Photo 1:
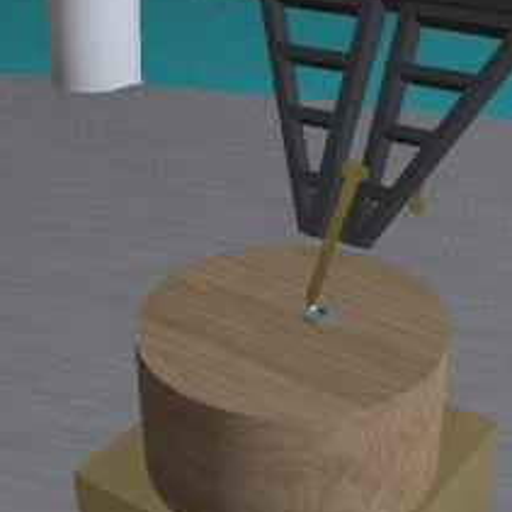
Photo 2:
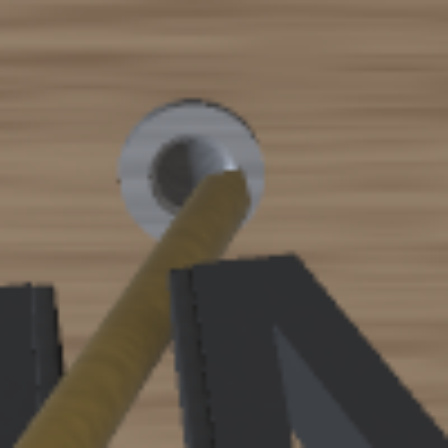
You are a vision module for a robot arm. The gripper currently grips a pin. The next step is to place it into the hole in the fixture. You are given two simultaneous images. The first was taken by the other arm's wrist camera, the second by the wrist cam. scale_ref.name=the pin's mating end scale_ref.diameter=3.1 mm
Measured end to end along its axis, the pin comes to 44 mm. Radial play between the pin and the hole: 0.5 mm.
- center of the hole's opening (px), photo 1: (317,311)
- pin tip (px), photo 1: (308,307)
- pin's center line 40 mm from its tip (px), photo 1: (350,183)
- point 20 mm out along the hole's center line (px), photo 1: (318,243)
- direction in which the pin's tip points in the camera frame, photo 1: [-0.26, 0.79, 0.56]
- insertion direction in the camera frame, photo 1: [-0.02, 0.89, 0.46]
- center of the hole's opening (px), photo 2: (192,177)
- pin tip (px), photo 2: (240,172)
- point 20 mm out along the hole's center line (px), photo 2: (214,307)
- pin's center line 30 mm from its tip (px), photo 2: (95,394)
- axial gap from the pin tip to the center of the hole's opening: 0.02 cm
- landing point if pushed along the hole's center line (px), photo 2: (240,171)
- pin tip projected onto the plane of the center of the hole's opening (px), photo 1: (308,308)

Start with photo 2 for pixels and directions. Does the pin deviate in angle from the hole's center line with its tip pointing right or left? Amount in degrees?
right, 16 degrees

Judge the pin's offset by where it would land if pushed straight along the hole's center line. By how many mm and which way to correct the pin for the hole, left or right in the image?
2.7 mm left
